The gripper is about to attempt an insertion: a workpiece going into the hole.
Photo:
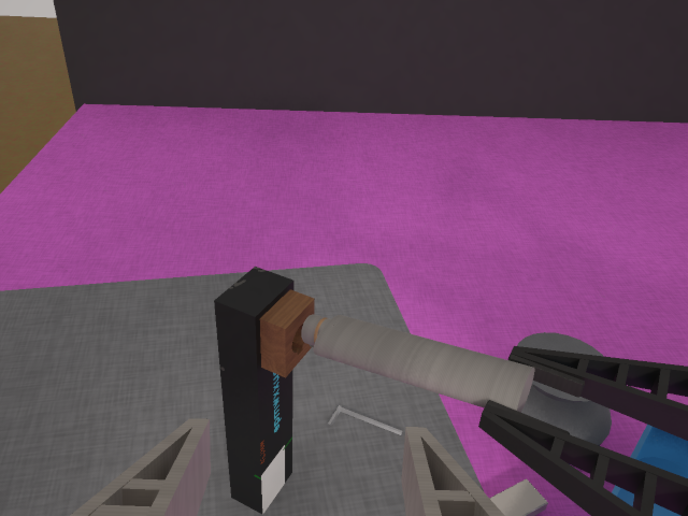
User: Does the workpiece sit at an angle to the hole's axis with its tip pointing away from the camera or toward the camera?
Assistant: away

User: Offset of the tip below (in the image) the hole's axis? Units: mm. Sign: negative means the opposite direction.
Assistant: -4.8

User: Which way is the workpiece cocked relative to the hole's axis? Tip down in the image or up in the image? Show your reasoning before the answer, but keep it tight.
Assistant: Tip at [309, 328]
50 mm back along its center line: [430, 364]
If it were straight, that would be at [431, 376]
The difference has a component of 10.6 px up in the image
At about 2.88 px/mm, that's 10.6 / 2.88 = 3.7 mm
Its tail end leans asin(3.7 / 50) = 4° that way, so its tip points down in the image
Answer: down

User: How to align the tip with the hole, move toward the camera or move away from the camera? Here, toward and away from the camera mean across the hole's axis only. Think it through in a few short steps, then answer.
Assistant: Tip at [309, 328], hole at [300, 337]
Gap along the axis ≈ 7.7 mm
Pushed straight in, it lands at [292, 321]
Its miss has a component of 13.4 px toward the camera
Scale that way ≈ 0.97 px/mm
Offset = 13.4 / 0.97 = 13.8 mm
Answer: away

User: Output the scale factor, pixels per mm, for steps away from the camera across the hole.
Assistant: 0.9

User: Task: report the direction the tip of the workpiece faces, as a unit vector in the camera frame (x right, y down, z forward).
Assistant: [-0.86, -0.19, 0.47]

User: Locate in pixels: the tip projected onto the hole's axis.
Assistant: [316, 344]
